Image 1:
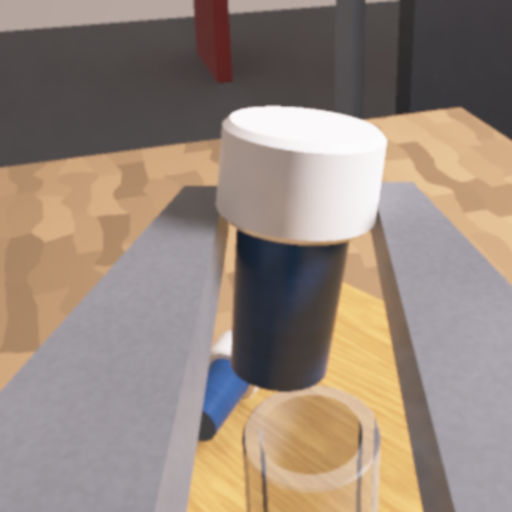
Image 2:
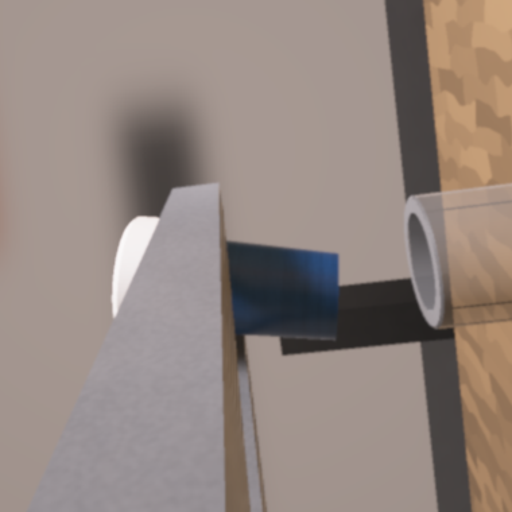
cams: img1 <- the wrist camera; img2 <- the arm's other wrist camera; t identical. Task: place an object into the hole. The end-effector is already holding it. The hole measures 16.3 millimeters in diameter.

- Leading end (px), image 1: [278, 363]
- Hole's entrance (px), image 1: [311, 432]
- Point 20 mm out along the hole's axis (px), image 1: [310, 327]
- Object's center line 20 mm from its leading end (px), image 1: [292, 237]
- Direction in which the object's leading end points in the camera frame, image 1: [-0.11, 0.97, 0.23]
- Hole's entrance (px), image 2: [420, 261]
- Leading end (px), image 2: [336, 296]
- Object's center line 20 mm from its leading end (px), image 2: [220, 286]
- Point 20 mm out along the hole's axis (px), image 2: [300, 275]
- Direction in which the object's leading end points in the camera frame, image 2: [0.98, 0.04, -0.19]
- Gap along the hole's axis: 14.3 mm
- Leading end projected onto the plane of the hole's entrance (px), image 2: [422, 286]
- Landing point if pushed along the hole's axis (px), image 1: [281, 436]
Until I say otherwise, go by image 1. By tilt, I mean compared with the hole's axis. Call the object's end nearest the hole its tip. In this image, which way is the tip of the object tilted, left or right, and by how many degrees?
Left, 7 degrees
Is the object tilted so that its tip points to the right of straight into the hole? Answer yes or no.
no
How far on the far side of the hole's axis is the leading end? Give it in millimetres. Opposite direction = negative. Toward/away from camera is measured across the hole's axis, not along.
-0.7
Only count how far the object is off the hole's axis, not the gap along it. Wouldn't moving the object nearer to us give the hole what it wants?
No
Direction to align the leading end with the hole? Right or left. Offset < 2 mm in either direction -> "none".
Right
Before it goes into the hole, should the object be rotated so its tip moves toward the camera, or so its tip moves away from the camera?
It should be rotated so its tip moves away from the camera.
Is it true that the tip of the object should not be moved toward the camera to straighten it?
Yes
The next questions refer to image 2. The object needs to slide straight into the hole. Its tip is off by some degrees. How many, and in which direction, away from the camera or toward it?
2 degrees, toward the camera.
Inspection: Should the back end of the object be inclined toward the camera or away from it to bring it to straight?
The back end should be inclined 2° toward the camera.
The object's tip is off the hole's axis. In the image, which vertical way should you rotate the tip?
Up
